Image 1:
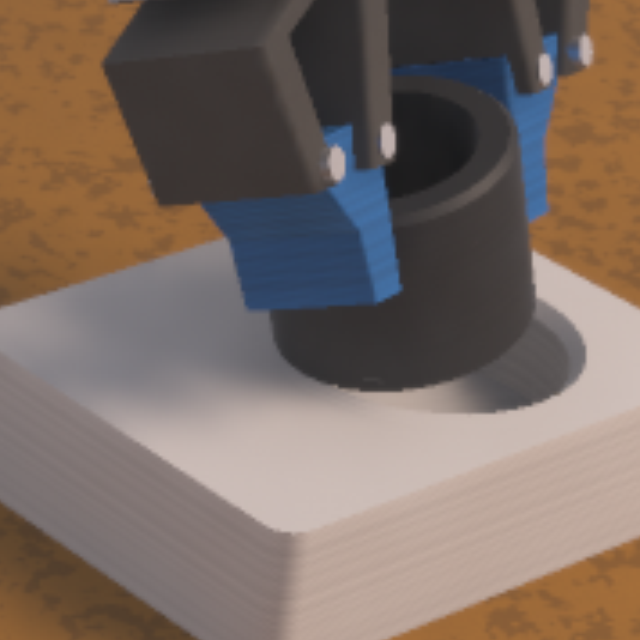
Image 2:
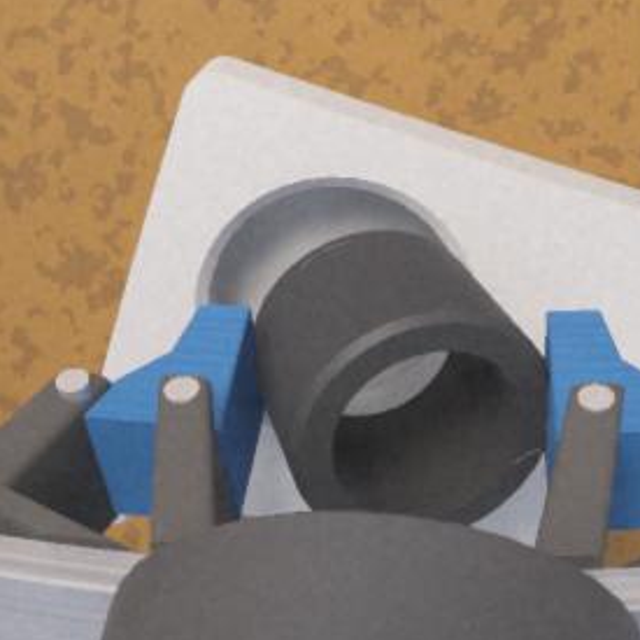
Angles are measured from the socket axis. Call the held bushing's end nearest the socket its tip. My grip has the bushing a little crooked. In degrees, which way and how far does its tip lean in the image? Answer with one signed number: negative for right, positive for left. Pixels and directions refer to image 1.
-13°

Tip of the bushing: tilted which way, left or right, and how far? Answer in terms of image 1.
13° to the right

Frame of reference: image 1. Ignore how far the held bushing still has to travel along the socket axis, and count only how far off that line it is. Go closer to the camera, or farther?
Farther.

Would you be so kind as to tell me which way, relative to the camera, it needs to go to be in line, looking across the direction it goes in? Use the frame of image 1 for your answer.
Away from the camera

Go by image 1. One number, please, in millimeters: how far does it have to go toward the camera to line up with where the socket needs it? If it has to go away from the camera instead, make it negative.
-4 mm

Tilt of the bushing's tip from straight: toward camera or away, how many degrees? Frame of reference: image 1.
Away, 9°

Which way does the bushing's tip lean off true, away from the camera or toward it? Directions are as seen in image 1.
Away

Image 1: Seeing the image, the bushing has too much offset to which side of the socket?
The left

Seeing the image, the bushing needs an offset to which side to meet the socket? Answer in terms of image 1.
The right

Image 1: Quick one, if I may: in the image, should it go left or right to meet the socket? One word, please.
right
